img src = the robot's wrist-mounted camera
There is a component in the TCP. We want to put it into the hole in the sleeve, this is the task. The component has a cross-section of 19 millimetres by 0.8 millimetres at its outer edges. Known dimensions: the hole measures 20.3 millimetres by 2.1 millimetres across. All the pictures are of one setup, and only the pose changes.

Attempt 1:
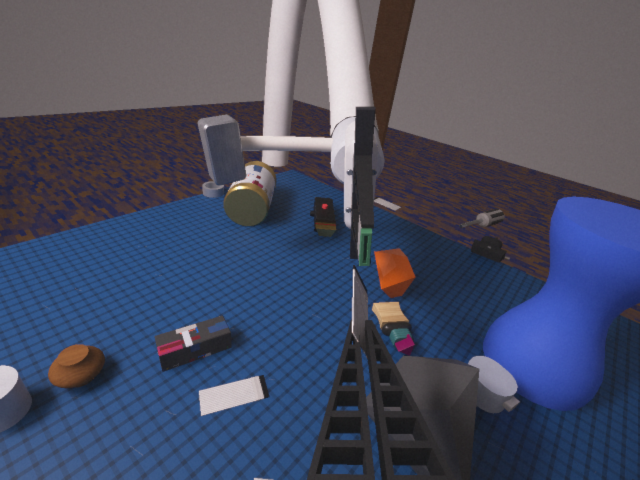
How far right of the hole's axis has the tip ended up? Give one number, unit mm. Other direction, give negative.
-5
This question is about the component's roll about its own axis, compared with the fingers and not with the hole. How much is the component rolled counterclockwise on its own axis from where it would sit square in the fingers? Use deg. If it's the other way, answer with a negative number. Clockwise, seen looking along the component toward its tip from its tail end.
24
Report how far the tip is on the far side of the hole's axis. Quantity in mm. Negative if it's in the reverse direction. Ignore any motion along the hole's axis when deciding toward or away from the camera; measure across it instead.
-1
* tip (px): (360, 278)

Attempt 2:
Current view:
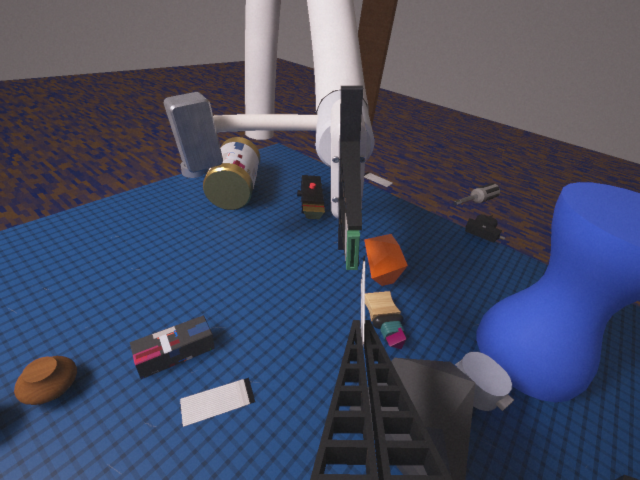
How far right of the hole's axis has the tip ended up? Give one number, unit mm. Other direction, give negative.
5
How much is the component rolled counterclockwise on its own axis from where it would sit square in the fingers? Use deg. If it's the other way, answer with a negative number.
0
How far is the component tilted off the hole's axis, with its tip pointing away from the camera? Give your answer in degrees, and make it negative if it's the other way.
-7
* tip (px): (363, 267)

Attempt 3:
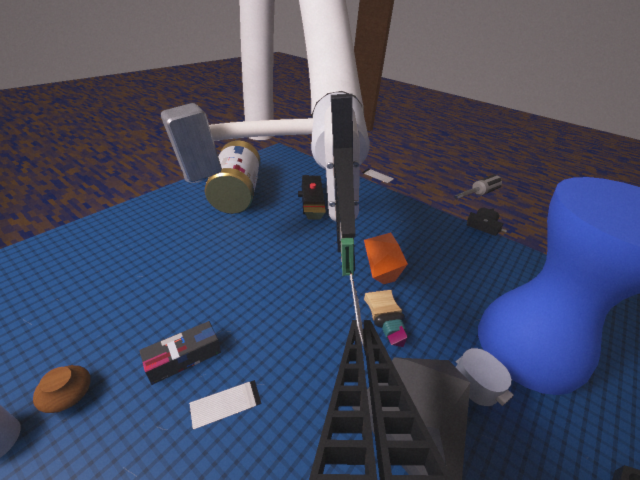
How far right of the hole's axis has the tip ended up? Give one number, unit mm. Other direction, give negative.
2
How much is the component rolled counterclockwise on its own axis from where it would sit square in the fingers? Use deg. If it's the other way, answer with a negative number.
14
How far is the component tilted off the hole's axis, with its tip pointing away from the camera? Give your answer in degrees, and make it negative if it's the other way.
16
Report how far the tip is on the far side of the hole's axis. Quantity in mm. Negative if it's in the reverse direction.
7
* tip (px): (353, 285)

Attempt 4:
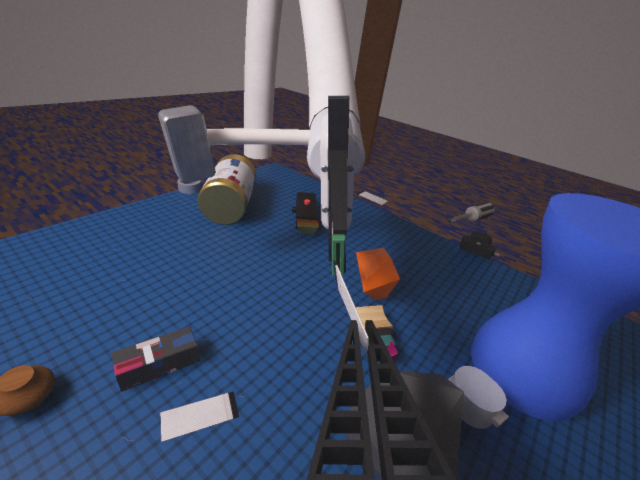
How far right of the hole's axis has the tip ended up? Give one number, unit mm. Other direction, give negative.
-2
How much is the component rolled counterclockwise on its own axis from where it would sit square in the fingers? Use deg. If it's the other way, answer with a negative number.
6
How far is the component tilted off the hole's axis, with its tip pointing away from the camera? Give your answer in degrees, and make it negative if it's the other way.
-8
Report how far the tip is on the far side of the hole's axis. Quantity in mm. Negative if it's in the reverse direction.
3
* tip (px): (335, 272)

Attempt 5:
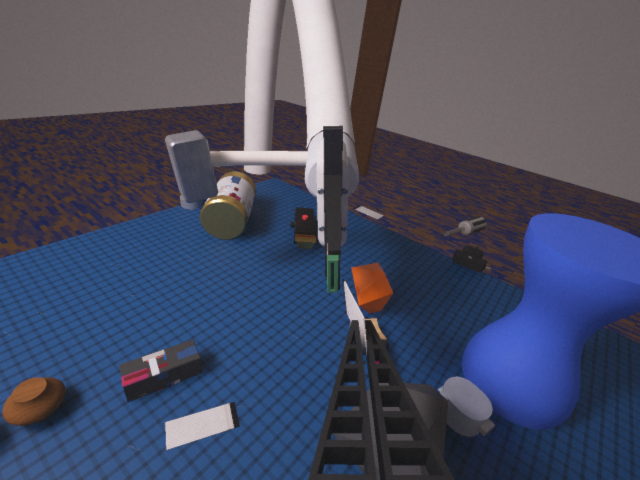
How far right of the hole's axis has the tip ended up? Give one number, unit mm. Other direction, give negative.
6
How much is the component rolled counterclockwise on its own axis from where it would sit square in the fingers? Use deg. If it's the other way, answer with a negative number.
6
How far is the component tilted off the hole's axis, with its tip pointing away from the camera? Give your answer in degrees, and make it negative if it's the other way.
18
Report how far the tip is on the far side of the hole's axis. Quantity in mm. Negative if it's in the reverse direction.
1
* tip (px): (344, 294)

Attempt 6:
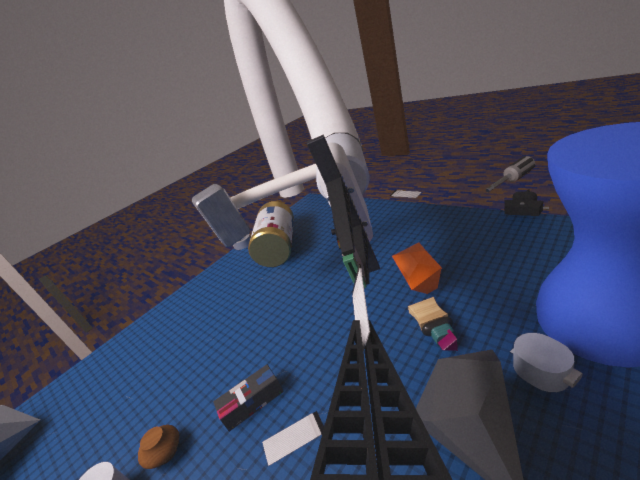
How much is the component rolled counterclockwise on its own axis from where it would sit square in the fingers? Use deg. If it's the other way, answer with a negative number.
-9
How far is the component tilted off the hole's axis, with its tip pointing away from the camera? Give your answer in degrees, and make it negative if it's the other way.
0
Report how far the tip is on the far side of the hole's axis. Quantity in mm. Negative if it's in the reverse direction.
-15
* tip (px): (356, 277)

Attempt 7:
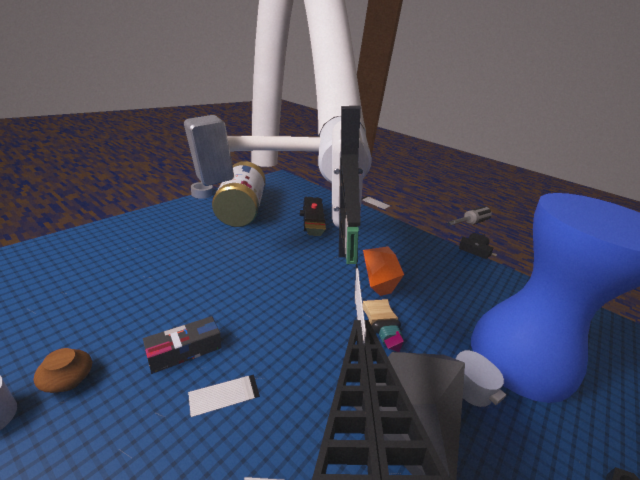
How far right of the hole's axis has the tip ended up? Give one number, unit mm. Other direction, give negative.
0
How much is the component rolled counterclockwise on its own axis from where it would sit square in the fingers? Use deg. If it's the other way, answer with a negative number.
0
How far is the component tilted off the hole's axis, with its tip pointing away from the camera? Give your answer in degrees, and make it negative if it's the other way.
0
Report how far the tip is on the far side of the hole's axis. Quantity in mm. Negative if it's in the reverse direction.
0
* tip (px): (355, 277)

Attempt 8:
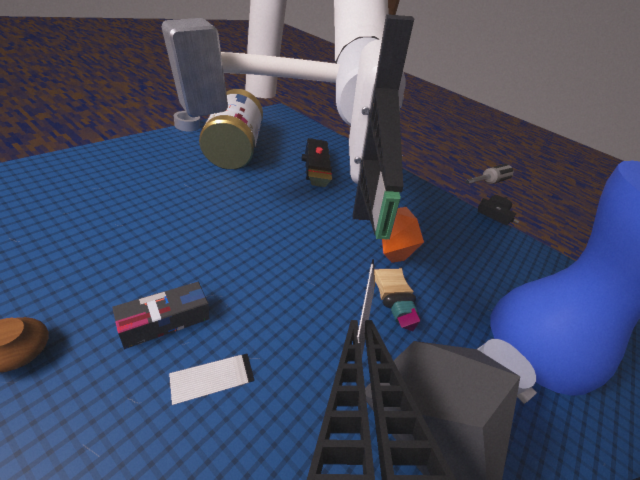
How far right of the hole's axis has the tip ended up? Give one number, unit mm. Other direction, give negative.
-11
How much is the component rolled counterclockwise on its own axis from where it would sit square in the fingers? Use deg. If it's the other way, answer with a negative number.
7
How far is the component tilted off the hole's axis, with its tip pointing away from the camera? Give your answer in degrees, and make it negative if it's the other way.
3
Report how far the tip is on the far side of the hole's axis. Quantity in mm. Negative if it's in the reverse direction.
33
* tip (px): (373, 272)
